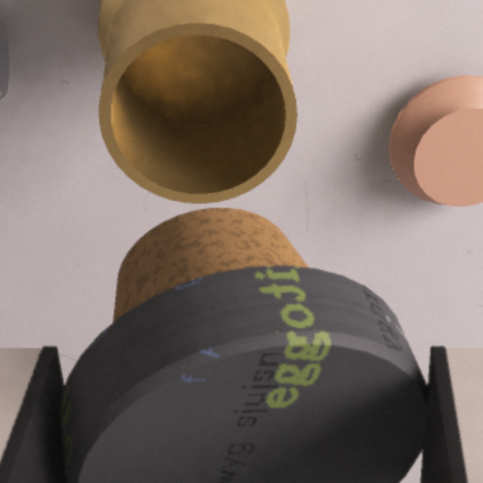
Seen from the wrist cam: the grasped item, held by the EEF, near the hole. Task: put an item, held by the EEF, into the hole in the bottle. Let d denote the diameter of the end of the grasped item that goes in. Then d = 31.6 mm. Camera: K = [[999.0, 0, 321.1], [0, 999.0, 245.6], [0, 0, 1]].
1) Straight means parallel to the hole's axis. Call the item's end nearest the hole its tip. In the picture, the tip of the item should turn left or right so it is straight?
right

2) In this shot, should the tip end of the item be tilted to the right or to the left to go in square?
It should be tilted to the right.

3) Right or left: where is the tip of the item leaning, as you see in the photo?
left

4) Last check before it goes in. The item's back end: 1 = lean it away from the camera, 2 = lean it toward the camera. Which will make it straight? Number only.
2

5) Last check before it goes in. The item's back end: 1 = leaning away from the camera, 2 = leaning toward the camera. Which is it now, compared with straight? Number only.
1

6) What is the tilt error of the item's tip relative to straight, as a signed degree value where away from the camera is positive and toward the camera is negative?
-11°
